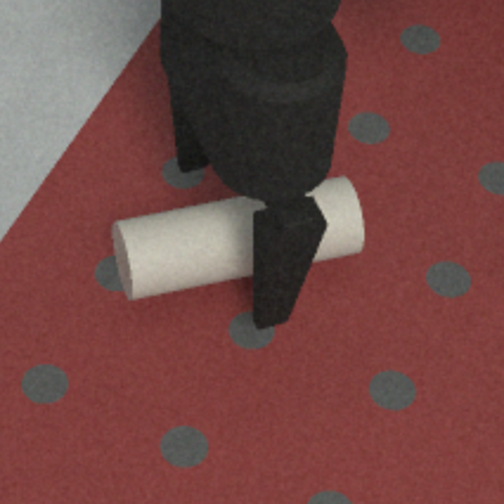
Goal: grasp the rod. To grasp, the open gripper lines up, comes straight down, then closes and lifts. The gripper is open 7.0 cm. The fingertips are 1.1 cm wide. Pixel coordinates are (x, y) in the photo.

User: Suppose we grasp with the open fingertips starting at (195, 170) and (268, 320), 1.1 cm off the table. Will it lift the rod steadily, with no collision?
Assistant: Yes.
